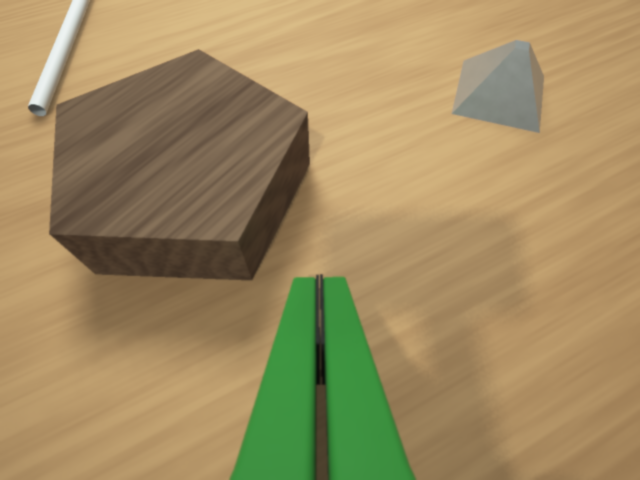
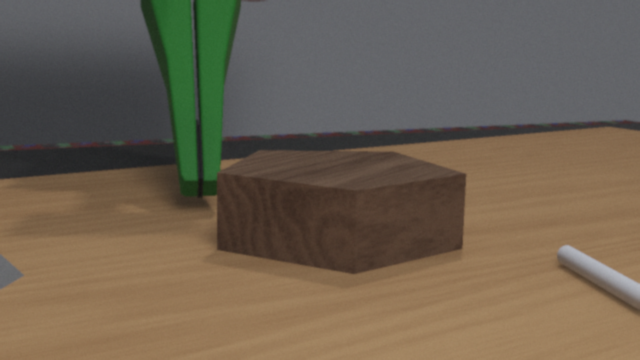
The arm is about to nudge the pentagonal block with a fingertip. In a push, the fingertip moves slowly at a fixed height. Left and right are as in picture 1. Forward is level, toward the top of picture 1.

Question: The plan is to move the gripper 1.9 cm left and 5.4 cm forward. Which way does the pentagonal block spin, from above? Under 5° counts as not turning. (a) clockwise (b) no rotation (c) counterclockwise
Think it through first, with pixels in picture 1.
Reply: The push goes from (319, 291) to (264, 145).
In picture 1, it goes mostly up.
The center of mass is at (184, 166). Projected to the push's height, it's at (186, 171).
The push's line passes right of the center of mass.
Pushing up, right of the center of mass, turns it counterclockwise.
Answer: c

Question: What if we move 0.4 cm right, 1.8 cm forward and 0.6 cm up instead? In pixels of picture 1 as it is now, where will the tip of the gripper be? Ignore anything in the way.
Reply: (333, 224)

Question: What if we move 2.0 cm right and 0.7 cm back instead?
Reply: (393, 314)
